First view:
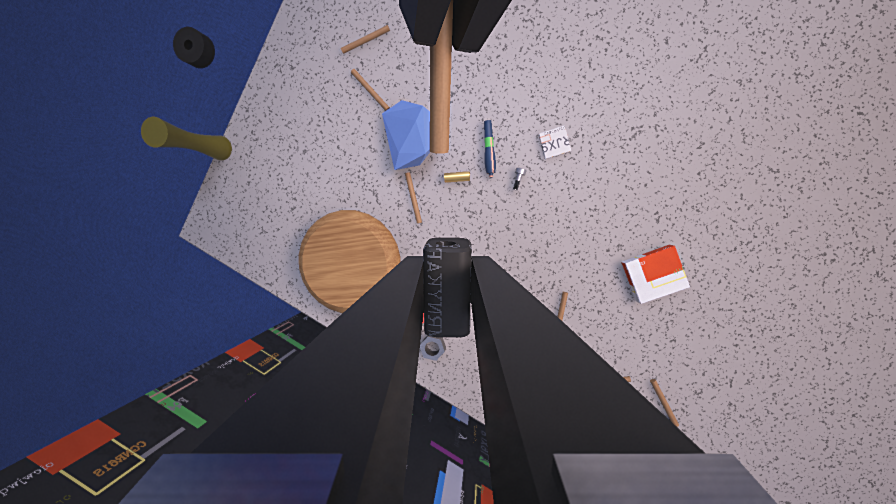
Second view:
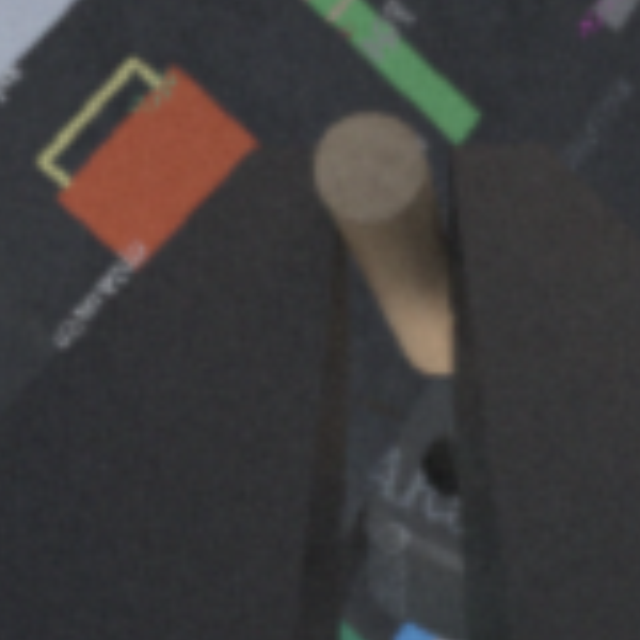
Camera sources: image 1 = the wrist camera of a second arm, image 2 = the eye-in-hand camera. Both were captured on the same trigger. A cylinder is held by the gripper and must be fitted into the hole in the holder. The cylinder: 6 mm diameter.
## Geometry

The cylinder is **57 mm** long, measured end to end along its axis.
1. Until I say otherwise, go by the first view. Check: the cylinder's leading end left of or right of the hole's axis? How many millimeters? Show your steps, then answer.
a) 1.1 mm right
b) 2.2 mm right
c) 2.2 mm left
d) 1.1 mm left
Tip at [439, 151], hole at [445, 243]
Gap along the axis ≈ 29.5 mm
Pushed straight in, it lands at [439, 243]
Its miss has a component of 6.5 px left
Scale that way ≈ 2.99 px/mm
Offset = 6.5 / 2.99 = 2.2 mm
So: c
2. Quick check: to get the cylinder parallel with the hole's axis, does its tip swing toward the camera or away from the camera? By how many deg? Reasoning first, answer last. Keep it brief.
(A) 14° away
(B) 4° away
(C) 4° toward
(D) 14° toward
If it were straight, the cylinder would be seen about 92° from end-on
It's seen about 78° from end-on
Its rear end leans 92 - 78 = 14° toward the camera, so its tip points away from the camera
So: D
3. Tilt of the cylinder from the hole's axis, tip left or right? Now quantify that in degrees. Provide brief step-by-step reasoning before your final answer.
Tip at [439, 151]
30 mm back along its center line: [441, 39]
If it were straight, that would be at [438, 45]
The difference has a component of 2.4 px right
At about 3.53 px/mm, that's 2.4 / 3.53 = 0.7 mm
Its rear end leans asin(0.7 / 30) = 1° that way, so its tip points left
So: left, 1°
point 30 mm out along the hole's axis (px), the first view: [446, 149]
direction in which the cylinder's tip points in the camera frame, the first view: [-0.03, 0.88, 0.47]
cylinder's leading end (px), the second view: [438, 337]
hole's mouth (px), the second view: [455, 465]
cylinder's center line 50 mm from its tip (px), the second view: [381, 195]
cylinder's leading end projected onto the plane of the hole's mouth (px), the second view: [434, 457]
